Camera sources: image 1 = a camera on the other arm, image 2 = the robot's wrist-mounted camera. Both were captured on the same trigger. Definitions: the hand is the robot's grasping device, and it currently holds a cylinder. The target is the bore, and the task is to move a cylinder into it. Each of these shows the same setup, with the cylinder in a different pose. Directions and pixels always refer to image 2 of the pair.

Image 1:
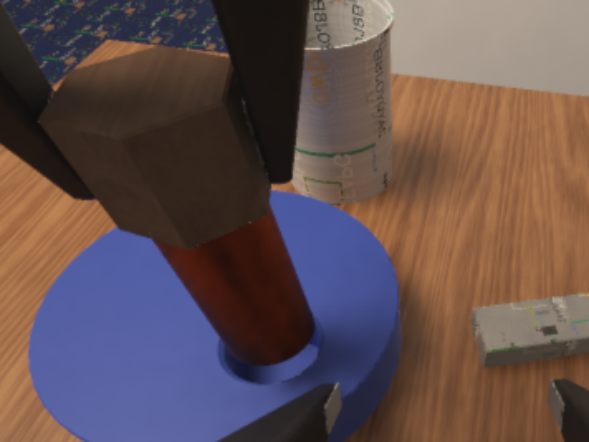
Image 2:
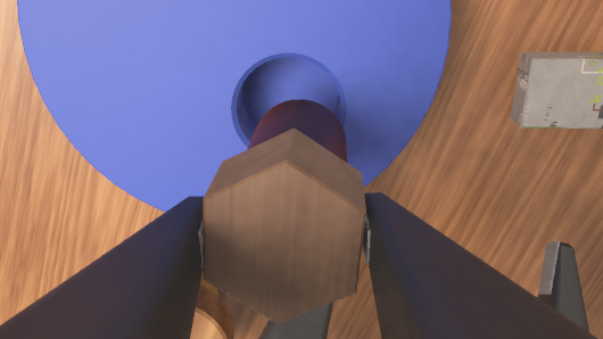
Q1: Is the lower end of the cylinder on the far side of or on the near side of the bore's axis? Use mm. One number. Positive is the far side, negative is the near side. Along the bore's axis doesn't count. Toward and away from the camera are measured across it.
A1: +6.3
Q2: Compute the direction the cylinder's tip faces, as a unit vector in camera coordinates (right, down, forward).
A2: [0.07, -0.40, 0.91]

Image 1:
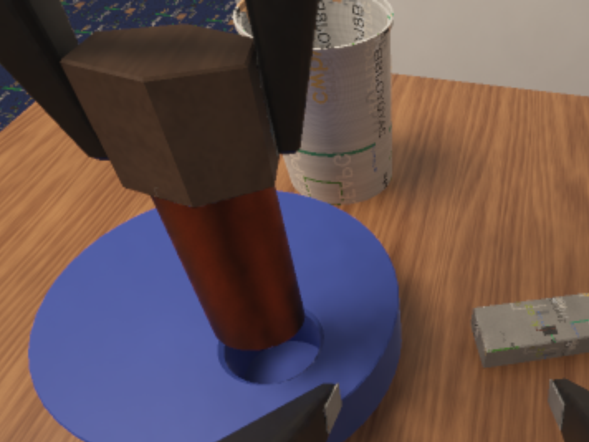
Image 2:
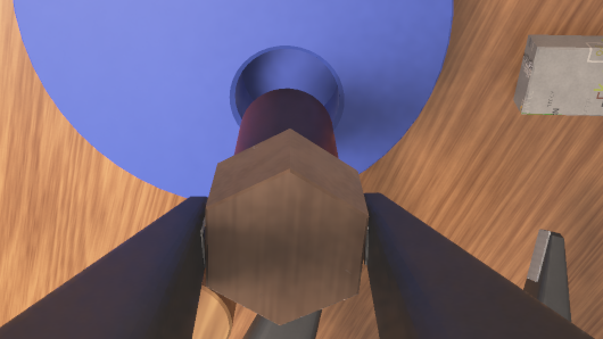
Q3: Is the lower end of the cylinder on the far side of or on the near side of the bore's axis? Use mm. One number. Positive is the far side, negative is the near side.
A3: +3.3
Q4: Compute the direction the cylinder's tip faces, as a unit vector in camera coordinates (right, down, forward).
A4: [0.01, -0.46, 0.89]
